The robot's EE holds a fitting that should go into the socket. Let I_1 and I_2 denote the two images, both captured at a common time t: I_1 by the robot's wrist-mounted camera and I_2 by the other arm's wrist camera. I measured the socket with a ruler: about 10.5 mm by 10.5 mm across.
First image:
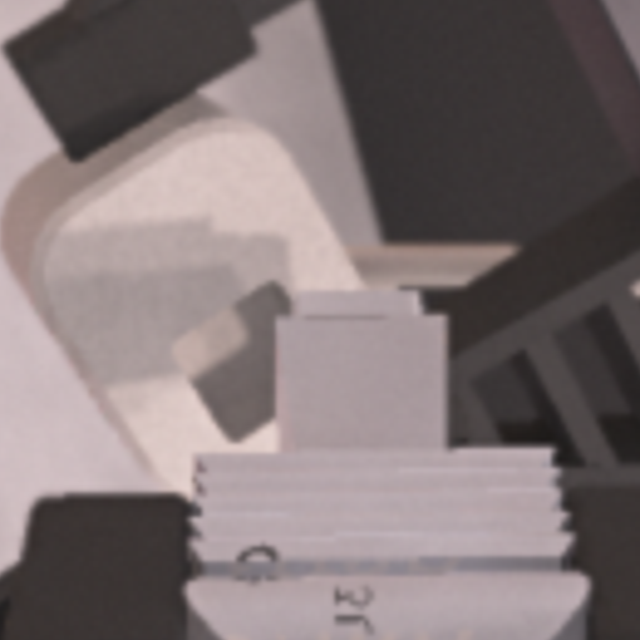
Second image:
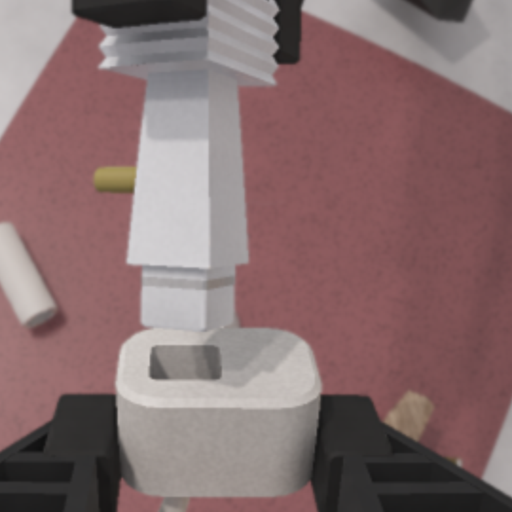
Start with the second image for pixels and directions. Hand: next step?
Tilt the fitting's rear end 18° closer to the camera, pivoting on its tip. Turn it 28° counterclockwise, as seen from its rear end. Shift the fitting 6.6 mm farther from the camera. Then slide it straight in.

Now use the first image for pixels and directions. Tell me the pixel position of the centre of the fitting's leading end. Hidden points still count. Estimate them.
(355, 345)

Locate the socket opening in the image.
(253, 362)

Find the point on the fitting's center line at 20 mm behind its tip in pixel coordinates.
(365, 461)

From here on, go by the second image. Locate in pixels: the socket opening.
(185, 361)

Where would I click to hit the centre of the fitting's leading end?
(188, 324)

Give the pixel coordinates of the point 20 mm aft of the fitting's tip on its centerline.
(191, 175)

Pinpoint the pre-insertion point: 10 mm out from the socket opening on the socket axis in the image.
(185, 299)

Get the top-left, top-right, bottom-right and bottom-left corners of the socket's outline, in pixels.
(150, 345), (219, 345), (222, 380), (148, 379)

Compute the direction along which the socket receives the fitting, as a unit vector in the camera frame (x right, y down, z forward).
[-0.01, 0.83, 0.56]

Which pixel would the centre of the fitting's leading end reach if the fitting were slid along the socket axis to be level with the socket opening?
(187, 384)

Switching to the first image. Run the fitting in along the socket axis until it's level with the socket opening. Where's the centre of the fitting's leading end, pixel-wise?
(320, 315)
